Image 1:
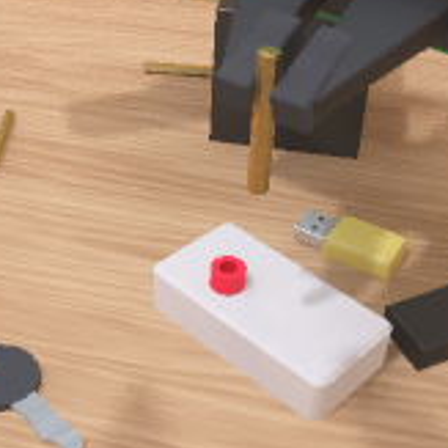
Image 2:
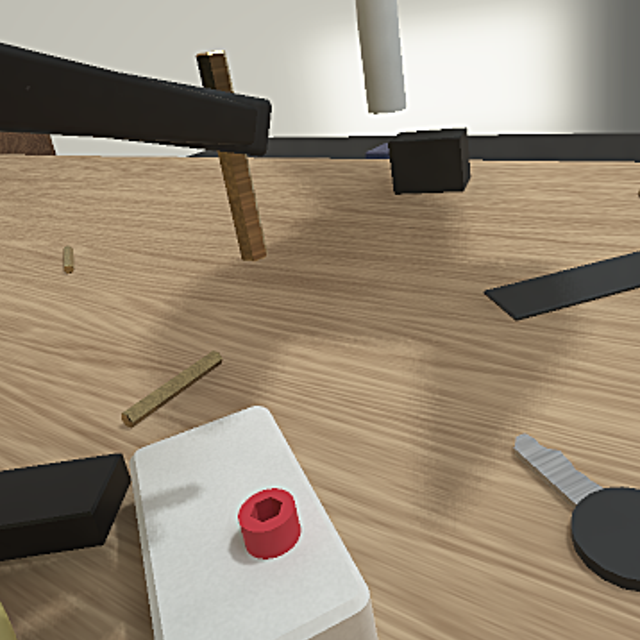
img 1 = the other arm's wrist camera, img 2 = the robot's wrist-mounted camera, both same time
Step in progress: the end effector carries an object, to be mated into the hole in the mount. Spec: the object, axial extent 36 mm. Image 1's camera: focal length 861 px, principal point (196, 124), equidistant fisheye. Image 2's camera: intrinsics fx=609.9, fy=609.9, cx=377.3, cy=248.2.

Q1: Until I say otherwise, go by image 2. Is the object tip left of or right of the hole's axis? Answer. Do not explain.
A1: right

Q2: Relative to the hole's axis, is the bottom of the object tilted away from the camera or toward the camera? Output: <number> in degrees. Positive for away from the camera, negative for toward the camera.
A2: 0.0

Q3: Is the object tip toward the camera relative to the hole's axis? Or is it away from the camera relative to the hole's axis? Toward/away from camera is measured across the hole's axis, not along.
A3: away

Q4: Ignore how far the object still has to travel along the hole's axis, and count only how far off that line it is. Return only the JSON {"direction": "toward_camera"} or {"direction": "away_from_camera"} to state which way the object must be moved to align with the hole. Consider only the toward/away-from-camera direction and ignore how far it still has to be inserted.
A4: {"direction": "toward_camera"}

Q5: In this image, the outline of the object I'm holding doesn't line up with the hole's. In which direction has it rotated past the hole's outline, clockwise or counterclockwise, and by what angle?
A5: Counterclockwise, 11.2°.

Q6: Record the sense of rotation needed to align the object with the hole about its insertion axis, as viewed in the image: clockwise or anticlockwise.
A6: clockwise
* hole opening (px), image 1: (228, 267)
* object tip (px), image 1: (257, 190)
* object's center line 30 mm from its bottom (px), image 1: (267, 76)
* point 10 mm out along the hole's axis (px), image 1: (230, 239)
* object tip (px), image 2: (255, 257)
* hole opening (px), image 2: (266, 509)
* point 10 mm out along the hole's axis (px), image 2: (255, 464)
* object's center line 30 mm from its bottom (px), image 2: (219, 91)
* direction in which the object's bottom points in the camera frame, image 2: [0.13, 0.92, 0.36]
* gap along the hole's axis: 40.8 mm
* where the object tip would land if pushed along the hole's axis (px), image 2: (294, 436)
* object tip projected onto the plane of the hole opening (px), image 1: (245, 316)
